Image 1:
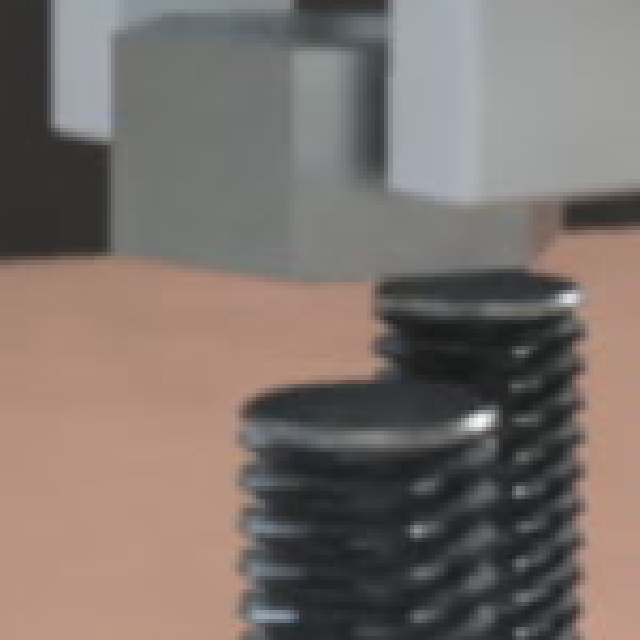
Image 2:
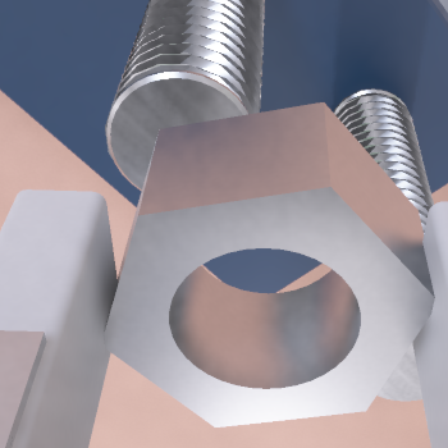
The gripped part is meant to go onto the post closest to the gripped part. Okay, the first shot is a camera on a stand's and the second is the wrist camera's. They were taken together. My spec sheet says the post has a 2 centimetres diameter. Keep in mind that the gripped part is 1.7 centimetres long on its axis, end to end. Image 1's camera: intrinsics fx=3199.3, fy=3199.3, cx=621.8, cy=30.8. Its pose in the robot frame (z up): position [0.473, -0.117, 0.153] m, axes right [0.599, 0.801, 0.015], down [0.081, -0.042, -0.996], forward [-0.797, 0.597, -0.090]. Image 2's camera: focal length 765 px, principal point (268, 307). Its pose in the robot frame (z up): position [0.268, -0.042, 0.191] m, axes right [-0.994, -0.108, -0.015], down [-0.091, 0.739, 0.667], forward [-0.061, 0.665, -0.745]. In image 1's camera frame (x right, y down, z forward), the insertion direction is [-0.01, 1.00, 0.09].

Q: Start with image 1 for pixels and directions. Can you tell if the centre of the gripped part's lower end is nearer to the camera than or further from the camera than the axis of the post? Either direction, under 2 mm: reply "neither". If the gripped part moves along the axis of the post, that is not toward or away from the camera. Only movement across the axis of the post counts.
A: further
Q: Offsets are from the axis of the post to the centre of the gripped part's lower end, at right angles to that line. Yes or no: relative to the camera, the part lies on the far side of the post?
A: Yes
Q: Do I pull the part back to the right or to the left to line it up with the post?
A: right
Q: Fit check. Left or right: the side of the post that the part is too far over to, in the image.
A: Left
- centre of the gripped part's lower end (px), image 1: (343, 245)
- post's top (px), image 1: (369, 404)
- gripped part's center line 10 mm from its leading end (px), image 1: (344, 117)
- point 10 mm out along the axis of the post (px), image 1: (370, 270)
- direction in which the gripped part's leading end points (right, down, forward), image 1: [-0.01, 1.00, 0.09]
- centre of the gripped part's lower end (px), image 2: (267, 230)
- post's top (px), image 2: (181, 144)
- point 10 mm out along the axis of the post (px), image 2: (173, 187)
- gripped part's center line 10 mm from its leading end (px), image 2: (266, 282)
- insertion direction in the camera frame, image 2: [0.01, -0.67, 0.74]
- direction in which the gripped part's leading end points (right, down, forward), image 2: [0.01, -0.67, 0.74]
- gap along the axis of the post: 9.9 mm
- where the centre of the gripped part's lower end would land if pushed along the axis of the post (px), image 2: (268, 186)
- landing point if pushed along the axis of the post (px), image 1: (342, 370)
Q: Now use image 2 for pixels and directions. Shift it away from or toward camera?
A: Toward
